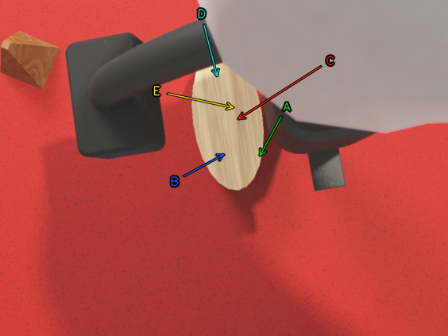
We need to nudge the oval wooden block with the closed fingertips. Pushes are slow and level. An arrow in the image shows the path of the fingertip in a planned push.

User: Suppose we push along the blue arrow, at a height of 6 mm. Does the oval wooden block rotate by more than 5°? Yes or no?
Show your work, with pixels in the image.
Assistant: The push goes from (184, 176) to (223, 154).
In the image, it goes mostly right.
The center of mass is at (228, 122).
The push's line passes below the center of mass.
Pushing right, below the center of mass, turns it counterclockwise.
Answer: Yes
